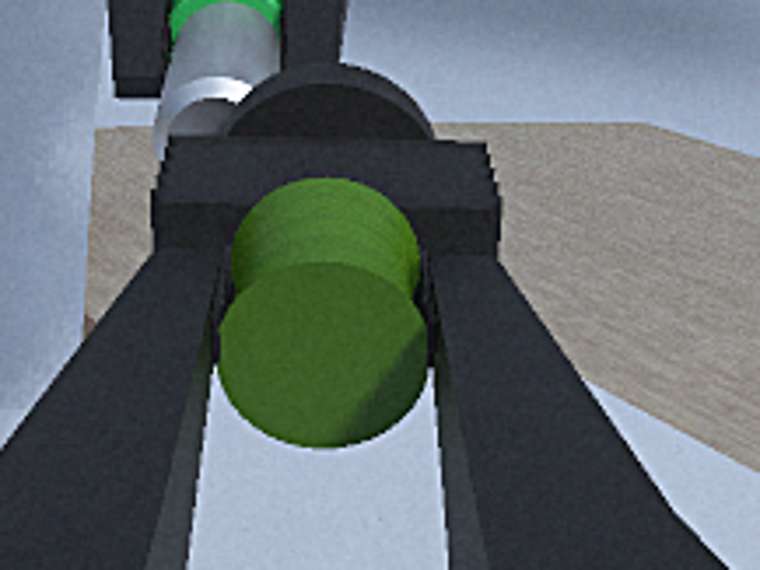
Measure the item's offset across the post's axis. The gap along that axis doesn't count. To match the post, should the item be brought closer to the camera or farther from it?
Closer
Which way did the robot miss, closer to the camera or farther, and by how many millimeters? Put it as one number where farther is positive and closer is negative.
+1 mm
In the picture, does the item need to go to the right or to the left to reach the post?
It needs to go to the left.
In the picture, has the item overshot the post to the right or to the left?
It has overshot to the right.
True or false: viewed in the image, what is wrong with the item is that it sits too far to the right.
True
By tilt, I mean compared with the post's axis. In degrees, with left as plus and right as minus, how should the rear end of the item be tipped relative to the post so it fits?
-2°
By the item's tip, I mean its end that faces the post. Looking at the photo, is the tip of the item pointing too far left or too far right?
It's pointing too far right.
